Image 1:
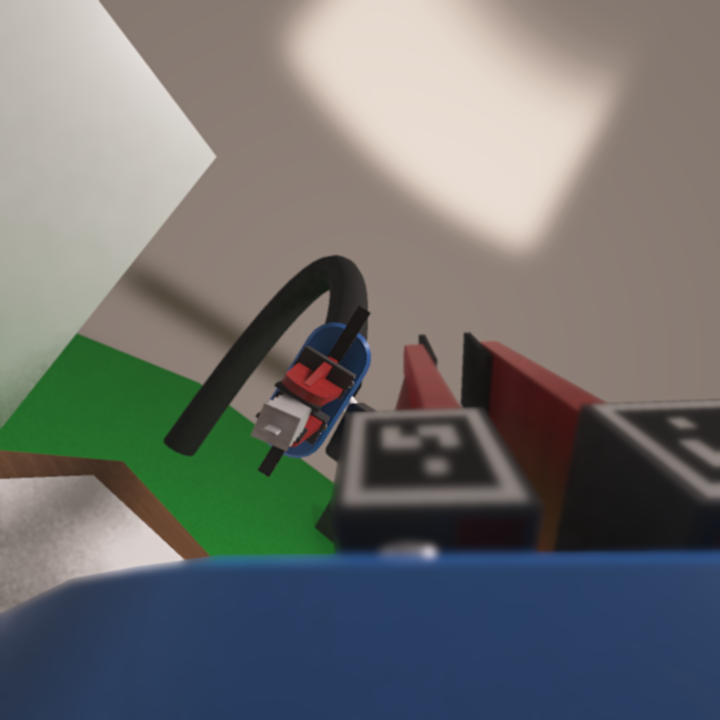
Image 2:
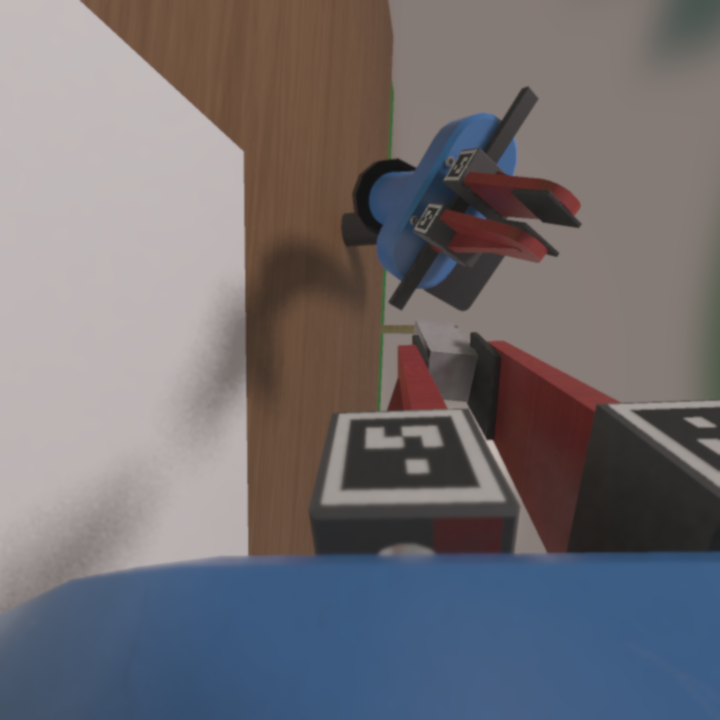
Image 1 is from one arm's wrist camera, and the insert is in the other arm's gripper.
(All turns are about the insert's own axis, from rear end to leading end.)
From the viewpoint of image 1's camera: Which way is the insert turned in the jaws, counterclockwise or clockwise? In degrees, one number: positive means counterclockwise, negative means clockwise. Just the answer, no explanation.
+8.6

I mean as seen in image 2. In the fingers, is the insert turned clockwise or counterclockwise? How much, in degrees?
8.6° clockwise

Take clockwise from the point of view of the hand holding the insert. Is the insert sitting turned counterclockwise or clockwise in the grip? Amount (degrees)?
8.6° clockwise
